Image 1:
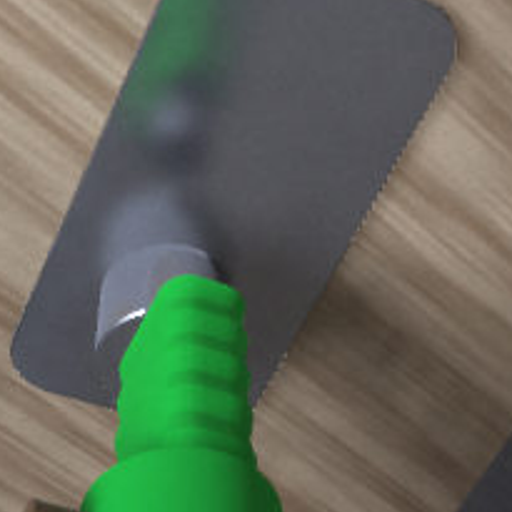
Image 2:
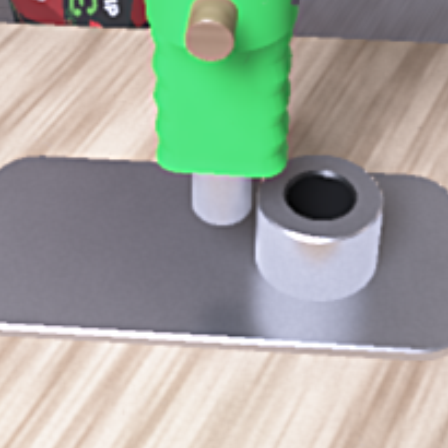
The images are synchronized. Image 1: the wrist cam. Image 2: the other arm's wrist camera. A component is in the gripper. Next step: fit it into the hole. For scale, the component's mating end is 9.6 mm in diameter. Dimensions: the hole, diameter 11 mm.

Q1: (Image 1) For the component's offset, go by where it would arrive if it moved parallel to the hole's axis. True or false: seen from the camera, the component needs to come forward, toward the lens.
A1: False
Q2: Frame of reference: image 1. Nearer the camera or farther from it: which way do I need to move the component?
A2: Farther from it.
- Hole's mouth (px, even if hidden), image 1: (166, 365)
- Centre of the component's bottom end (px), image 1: (181, 277)
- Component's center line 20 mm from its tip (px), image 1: (181, 387)
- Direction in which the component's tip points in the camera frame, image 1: [-0.04, -0.44, 0.90]
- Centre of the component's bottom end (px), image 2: (222, 204)
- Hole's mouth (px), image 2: (320, 195)
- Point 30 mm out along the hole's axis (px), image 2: (330, 48)
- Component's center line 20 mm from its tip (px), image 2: (222, 109)
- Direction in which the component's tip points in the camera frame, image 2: [0.00, 0.77, 0.64]
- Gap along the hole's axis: 0.5 mm
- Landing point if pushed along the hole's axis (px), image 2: (222, 207)
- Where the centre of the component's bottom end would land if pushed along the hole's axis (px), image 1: (181, 275)
